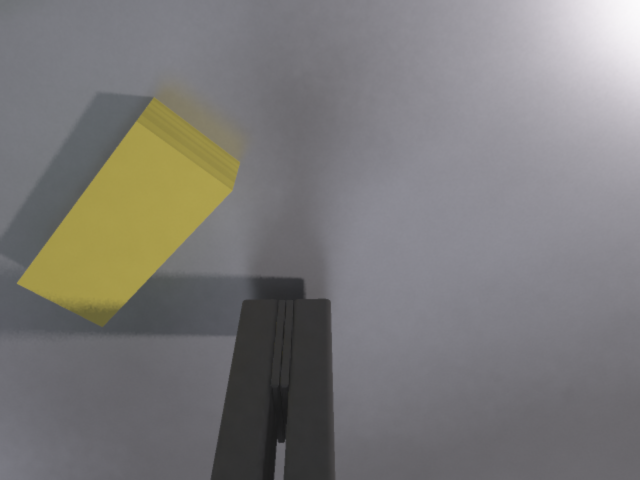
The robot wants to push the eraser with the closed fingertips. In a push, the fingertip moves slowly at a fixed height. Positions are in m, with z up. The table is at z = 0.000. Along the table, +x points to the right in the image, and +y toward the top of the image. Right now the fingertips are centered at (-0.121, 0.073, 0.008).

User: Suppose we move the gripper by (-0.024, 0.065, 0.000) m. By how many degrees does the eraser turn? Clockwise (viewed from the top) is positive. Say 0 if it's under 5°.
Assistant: -44

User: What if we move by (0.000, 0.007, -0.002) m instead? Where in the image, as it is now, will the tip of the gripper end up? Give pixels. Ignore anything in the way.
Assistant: (288, 304)

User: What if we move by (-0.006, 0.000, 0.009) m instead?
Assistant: (262, 355)

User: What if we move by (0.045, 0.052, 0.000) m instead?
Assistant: (495, 154)

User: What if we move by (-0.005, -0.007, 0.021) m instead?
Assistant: (266, 410)
